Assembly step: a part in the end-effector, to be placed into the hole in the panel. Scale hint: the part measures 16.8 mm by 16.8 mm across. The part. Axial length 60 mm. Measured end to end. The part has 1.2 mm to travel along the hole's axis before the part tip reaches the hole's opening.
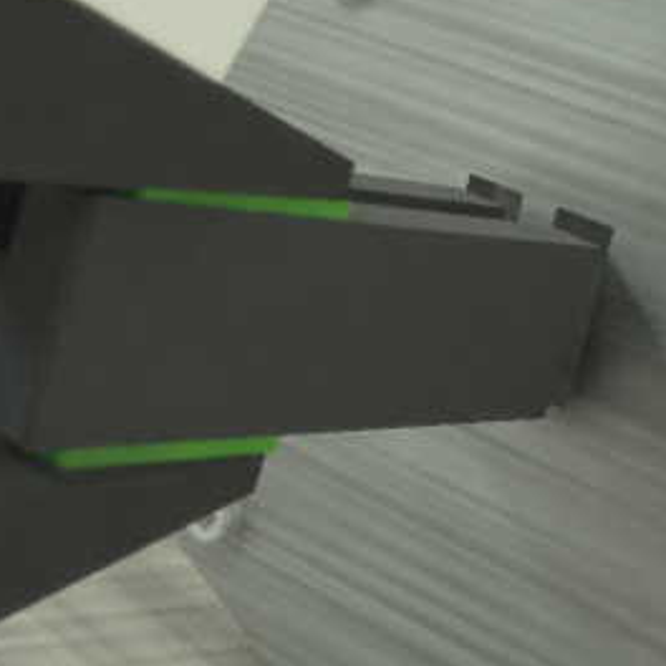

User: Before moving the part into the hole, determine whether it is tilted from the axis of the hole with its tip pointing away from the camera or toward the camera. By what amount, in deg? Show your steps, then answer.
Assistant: If it were straight, the part would be seen about 39° from end-on
It's seen about 33° from end-on
Its rear end leans 39 - 33 = 6° toward the camera, so its tip points away from the camera
Final answer: Away, 6°

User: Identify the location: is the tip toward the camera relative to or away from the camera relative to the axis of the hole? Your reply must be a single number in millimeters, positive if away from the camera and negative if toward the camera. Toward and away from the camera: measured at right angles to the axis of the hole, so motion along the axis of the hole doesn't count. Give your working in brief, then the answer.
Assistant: Tip at [504, 301], hole at [517, 290]
Gap along the axis ≈ 1.2 mm
Pushed straight in, it lands at [512, 301]
Its miss has a component of 4.9 px away from the camera
Scale that way ≈ 8.42 px/mm
Offset = 4.9 / 8.42 = 0.6 mm
Final answer: 0.6

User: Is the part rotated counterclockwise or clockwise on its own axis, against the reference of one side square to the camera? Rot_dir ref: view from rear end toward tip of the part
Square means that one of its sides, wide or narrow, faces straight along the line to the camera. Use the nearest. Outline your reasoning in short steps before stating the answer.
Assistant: Across its tip, its midline runs from [478, 379] to [529, 222]
Square to the camera, that would run from [500, 385] to [507, 217]
So it's rolled about 18° clockwise
Final answer: Clockwise

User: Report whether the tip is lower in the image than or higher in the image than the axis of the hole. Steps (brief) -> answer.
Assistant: Tip at [504, 301], hole at [517, 290]
Gap along the axis ≈ 1.2 mm
Pushed straight in, it lands at [512, 301]
Its miss has a component of 11.9 px down in the image
Scale that way ≈ 10.63 px/mm
Offset = 11.9 / 10.63 = 1.1 mm
Final answer: Lower

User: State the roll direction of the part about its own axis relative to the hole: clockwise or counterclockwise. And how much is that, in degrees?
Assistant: Clockwise, 2°

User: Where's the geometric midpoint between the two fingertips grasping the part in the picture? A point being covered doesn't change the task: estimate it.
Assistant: [235, 291]

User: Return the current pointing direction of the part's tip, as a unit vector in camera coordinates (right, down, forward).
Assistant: [0.42, 0.00, 0.91]

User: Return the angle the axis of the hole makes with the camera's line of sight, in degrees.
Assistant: 38°
